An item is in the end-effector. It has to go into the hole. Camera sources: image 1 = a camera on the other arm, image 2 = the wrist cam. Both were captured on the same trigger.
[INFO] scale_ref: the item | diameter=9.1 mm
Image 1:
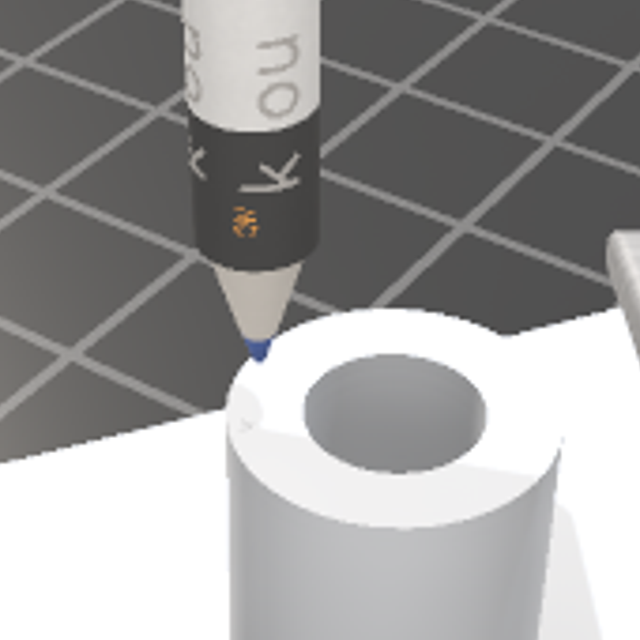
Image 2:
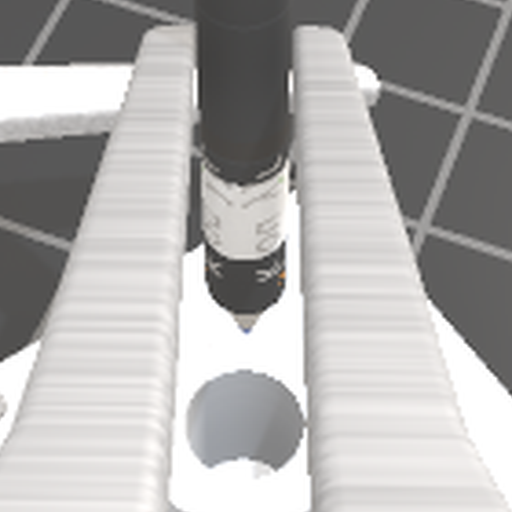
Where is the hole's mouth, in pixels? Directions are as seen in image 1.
(395, 411)
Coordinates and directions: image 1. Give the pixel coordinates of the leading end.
(259, 359)
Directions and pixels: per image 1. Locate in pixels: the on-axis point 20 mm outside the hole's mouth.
(405, 189)
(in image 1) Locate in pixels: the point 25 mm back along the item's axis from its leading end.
(253, 73)
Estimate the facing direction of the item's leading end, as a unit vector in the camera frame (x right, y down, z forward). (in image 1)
[0.03, 0.81, 0.59]
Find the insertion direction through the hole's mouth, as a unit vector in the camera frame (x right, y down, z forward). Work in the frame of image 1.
[0.02, 0.82, 0.58]
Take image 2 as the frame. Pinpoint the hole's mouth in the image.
(244, 423)
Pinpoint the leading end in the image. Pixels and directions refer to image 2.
(246, 330)
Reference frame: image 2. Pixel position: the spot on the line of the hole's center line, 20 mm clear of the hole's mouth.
(245, 339)
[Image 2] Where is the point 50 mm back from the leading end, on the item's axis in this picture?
(244, 73)
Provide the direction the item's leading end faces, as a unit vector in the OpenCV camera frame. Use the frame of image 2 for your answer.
[0.02, 0.62, 0.78]
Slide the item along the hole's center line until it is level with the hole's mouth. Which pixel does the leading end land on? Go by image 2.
(246, 342)
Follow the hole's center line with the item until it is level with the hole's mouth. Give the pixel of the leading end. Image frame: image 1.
(259, 389)
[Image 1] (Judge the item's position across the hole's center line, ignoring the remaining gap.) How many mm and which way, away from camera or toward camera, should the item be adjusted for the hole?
2.3 mm toward the camera.
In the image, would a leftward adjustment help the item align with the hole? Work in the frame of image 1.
No
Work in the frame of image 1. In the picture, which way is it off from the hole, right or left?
left
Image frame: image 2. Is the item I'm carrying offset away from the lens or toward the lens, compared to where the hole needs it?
It's offset away from the lens.
